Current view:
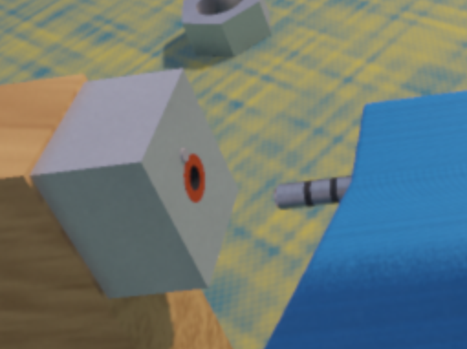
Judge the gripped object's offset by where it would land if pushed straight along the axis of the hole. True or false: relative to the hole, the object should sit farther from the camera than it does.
True
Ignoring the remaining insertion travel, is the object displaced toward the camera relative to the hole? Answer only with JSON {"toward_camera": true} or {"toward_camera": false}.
{"toward_camera": true}
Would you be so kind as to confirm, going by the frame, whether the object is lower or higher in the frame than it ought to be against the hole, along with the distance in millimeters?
Lower, 4.1 mm
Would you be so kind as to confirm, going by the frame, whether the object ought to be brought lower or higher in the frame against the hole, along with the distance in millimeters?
Higher, 4.1 mm
